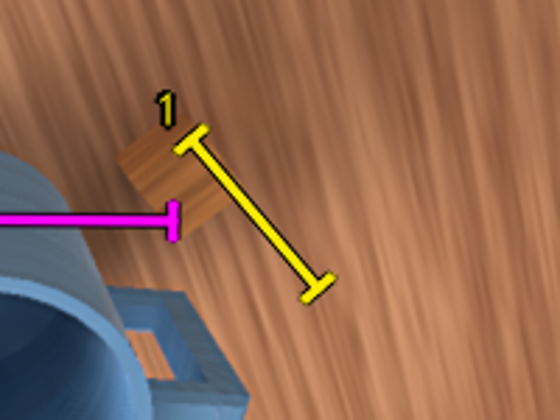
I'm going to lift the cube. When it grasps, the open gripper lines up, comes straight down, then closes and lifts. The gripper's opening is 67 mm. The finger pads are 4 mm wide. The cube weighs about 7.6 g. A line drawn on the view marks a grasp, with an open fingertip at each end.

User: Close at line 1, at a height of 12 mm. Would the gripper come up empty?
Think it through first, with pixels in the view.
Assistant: Open fingertips: [191, 139] and [318, 288]
Way in: a finger hits the cube at [194, 151].
Answer: Yes.
